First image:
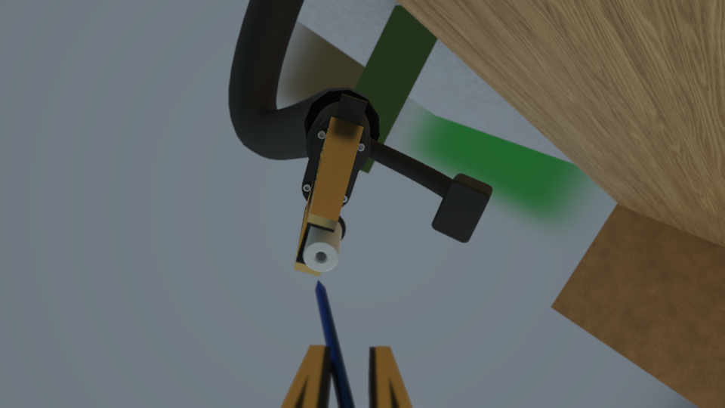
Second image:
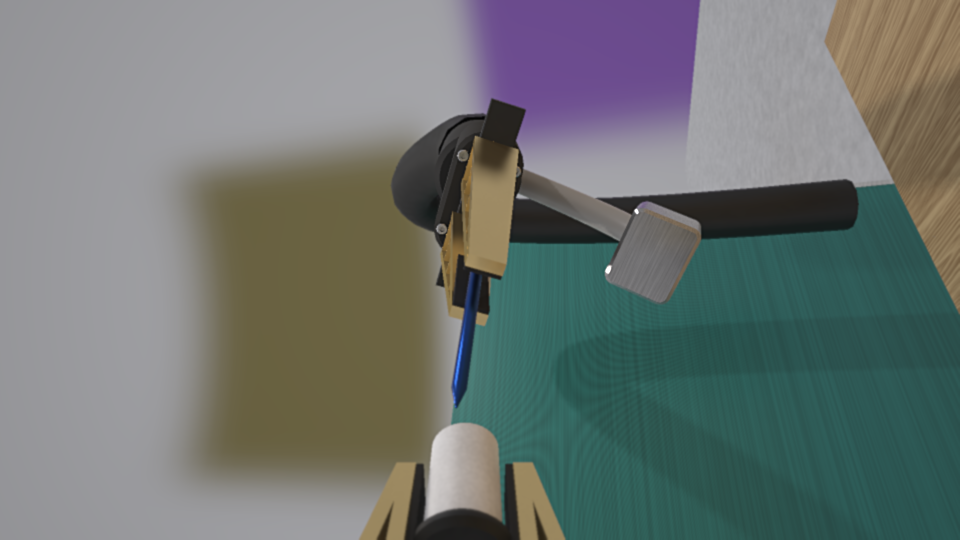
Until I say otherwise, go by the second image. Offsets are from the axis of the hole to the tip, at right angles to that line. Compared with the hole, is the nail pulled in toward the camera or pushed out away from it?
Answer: Pulled in
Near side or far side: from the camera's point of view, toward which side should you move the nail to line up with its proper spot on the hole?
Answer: Far side
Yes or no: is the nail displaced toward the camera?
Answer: Yes
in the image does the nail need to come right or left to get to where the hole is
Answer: right
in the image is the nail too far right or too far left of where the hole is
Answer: too far left
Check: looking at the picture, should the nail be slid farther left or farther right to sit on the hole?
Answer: Farther right
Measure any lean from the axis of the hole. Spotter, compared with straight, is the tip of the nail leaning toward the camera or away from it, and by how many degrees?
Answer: Away from the camera, 13°
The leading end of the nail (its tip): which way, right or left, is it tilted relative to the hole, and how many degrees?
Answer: Left, 4°
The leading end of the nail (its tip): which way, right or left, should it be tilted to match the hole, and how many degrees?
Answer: Right, 4°
